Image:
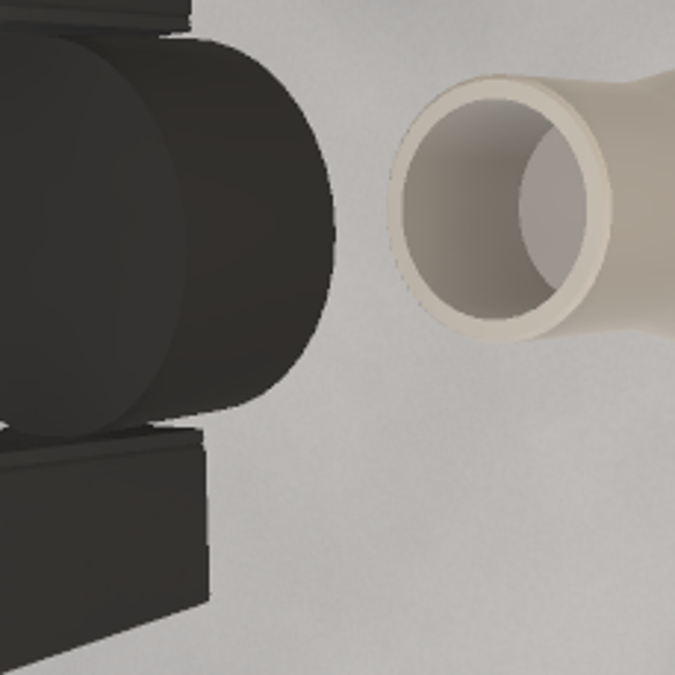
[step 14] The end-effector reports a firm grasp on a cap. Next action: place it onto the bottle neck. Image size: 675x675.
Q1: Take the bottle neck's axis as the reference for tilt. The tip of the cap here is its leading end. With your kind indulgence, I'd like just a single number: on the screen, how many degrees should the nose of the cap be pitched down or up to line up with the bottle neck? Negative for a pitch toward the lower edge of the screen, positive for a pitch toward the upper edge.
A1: -2.2°
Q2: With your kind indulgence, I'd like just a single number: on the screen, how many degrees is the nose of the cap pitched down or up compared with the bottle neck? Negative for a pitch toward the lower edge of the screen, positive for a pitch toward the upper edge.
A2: +2.2°
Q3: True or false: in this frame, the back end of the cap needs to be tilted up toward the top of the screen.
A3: True
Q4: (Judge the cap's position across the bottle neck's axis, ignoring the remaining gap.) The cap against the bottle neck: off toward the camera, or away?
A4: away
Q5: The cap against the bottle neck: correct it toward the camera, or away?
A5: toward the camera
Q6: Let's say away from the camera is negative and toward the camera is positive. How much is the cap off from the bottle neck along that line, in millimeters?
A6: -8.3 mm
